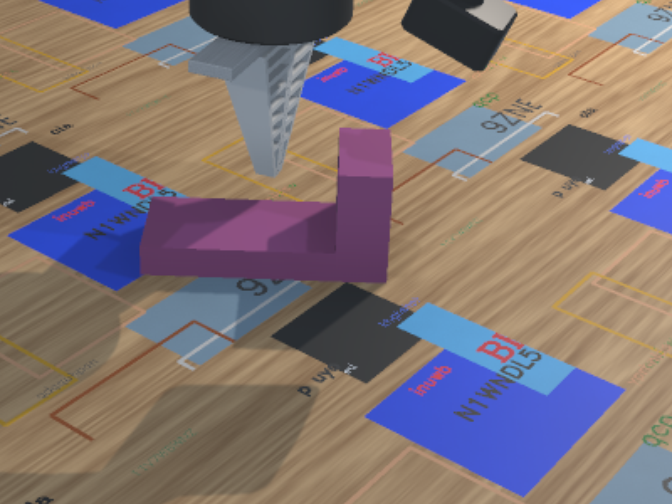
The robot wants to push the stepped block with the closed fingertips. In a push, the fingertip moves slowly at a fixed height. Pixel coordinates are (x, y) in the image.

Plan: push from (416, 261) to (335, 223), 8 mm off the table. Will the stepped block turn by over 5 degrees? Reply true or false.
true
